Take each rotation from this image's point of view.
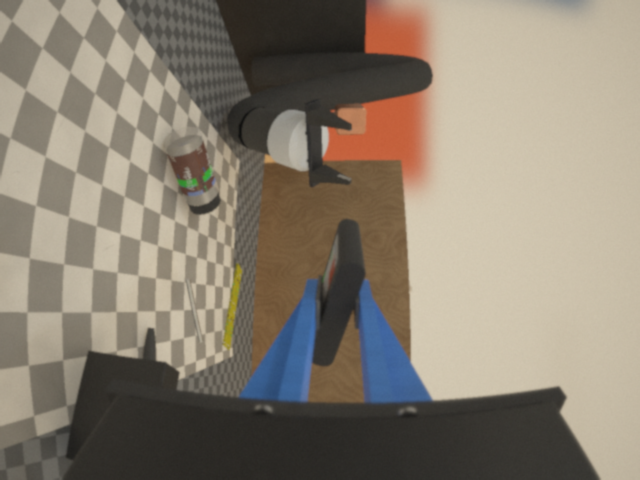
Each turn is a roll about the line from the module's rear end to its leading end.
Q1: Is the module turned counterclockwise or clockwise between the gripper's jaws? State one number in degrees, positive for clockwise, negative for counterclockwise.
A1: 15

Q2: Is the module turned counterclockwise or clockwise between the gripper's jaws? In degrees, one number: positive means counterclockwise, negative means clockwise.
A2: -15
